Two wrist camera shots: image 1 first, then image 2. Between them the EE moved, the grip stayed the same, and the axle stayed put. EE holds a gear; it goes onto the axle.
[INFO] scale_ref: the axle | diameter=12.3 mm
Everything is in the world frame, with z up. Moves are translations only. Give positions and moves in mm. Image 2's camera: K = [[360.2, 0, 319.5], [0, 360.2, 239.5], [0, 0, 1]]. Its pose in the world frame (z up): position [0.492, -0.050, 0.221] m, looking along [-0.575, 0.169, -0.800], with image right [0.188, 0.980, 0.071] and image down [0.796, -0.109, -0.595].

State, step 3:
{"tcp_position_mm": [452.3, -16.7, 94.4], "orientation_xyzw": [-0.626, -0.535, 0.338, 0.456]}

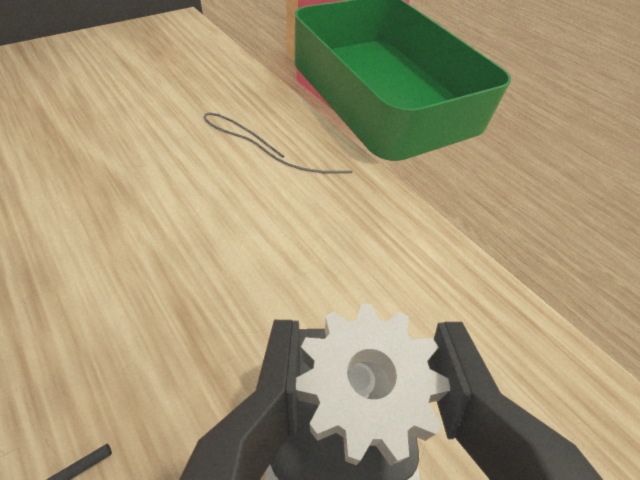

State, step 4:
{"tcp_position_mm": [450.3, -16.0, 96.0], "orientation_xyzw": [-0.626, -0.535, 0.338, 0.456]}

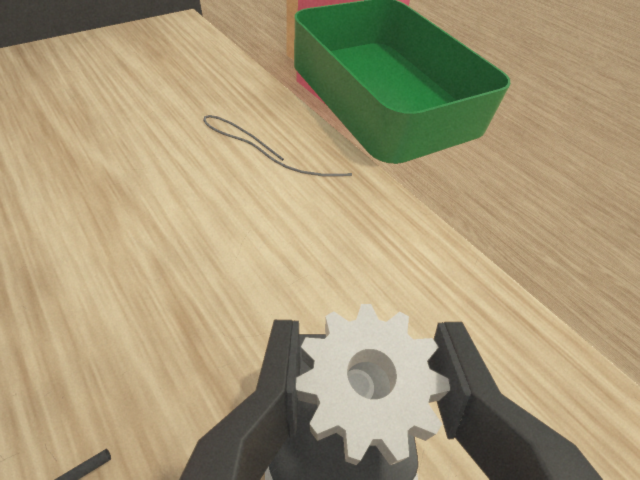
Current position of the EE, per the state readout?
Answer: [450.3, -16.0, 96.0]
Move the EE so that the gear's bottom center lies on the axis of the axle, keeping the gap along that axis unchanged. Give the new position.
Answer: [448.5, -17.8, 96.0]
